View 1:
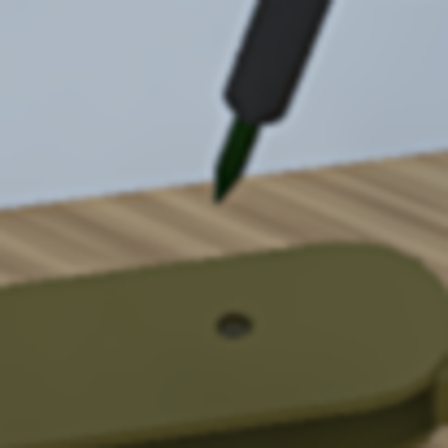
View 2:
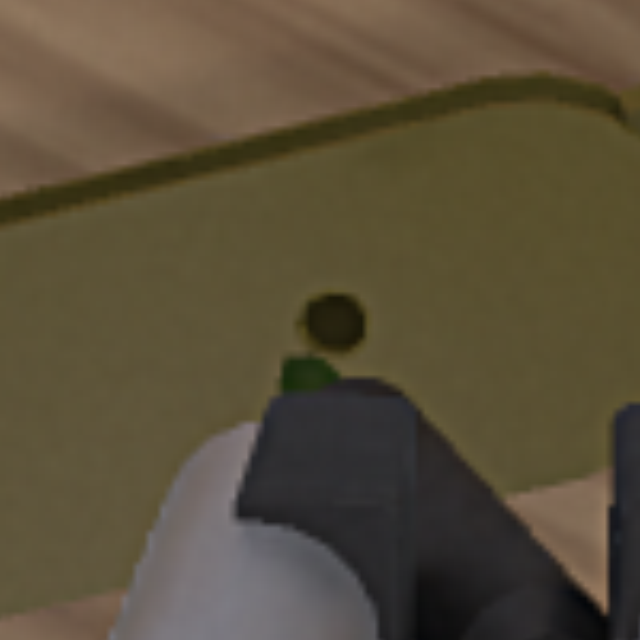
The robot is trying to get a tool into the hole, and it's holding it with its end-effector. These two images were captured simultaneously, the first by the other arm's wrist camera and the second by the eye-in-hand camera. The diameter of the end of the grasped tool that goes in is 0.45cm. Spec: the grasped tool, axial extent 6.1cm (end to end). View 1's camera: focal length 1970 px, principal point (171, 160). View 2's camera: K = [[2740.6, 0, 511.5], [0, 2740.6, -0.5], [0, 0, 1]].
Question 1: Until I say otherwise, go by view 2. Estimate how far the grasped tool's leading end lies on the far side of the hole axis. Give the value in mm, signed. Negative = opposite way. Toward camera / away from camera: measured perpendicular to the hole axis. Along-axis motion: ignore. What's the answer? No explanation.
-2.5

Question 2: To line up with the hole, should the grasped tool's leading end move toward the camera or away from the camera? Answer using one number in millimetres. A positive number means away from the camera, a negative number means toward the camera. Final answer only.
2.5

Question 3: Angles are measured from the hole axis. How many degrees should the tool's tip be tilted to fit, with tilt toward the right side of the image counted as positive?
18°

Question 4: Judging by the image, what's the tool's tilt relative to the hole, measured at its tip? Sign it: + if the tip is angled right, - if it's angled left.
-18°

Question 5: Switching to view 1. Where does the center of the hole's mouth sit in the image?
(233, 323)

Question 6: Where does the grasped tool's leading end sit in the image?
(216, 203)

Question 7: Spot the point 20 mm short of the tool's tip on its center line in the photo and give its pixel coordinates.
(255, 101)

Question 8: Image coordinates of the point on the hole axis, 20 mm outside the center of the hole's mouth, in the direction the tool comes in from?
(227, 223)

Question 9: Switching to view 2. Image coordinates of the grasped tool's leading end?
(287, 360)

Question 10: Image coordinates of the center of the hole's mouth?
(333, 326)

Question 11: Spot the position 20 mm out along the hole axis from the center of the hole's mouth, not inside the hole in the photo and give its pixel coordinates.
(313, 399)

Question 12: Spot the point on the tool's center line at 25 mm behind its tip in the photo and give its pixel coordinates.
(374, 467)

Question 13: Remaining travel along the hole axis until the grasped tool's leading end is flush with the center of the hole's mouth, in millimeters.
20.7 mm

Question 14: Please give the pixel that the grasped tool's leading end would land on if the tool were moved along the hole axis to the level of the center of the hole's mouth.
(311, 288)

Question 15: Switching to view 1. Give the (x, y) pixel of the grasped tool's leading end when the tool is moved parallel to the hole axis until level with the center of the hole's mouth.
(223, 307)

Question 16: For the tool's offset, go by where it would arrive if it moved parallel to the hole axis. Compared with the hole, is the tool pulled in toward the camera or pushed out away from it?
Pushed out

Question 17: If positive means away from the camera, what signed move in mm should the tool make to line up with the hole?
-3.4 mm
